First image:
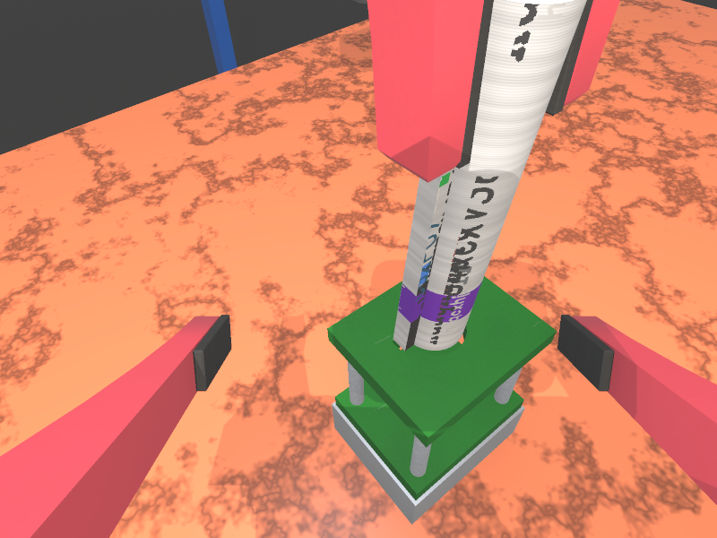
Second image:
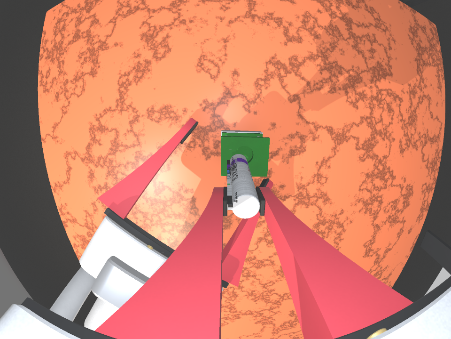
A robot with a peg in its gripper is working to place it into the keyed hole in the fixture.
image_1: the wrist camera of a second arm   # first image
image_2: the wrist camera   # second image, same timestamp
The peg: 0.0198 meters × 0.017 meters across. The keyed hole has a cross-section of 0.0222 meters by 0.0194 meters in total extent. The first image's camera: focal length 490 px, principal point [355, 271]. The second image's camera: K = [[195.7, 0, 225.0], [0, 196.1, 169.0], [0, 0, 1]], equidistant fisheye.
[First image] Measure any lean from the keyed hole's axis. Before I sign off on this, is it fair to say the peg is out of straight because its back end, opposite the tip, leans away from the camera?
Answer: No
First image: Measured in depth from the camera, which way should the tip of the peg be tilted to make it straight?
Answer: Toward the camera
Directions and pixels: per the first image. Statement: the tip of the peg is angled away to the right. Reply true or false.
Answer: false
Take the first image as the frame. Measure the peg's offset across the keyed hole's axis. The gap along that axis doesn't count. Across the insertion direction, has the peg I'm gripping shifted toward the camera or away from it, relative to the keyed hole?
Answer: It has shifted toward the camera.
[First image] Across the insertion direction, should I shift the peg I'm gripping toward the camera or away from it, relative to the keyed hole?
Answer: I should shift it away from the camera.
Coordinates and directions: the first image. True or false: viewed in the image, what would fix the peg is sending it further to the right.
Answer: True
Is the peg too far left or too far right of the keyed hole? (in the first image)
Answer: left
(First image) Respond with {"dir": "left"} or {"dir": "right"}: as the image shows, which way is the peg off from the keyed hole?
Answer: {"dir": "left"}
